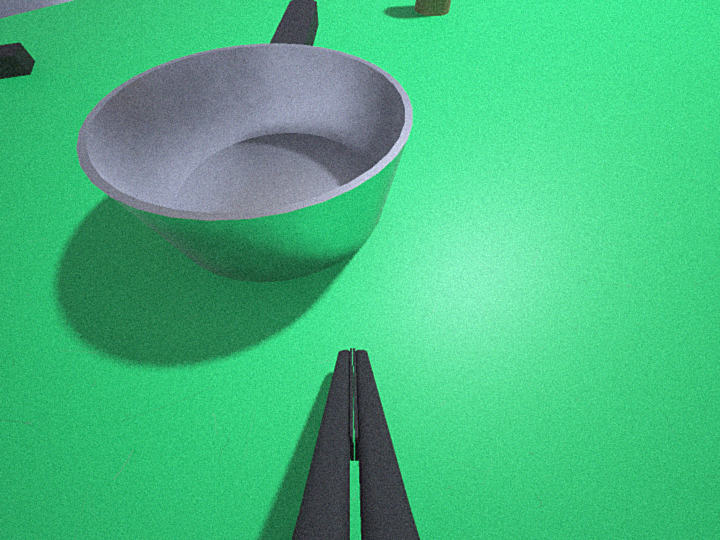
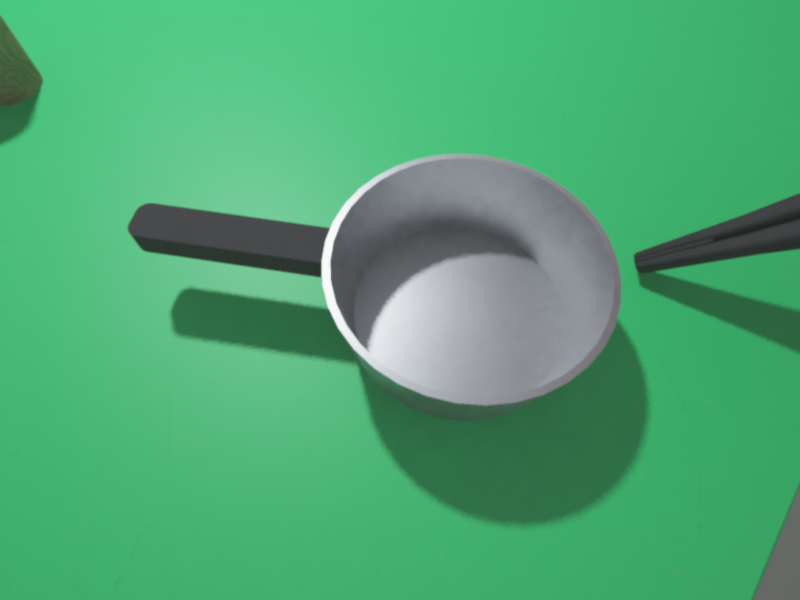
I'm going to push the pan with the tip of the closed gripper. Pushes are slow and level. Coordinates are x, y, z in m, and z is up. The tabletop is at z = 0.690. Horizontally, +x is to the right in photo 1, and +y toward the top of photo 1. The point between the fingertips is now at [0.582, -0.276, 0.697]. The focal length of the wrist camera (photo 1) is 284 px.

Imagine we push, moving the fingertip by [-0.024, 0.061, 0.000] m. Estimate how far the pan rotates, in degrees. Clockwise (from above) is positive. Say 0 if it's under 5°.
0
